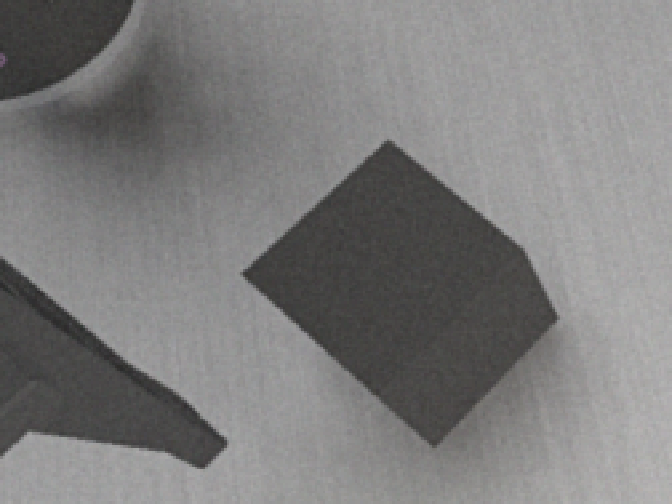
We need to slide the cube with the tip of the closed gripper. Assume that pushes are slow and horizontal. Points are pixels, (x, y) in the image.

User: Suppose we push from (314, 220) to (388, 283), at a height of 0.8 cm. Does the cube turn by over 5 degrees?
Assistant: No
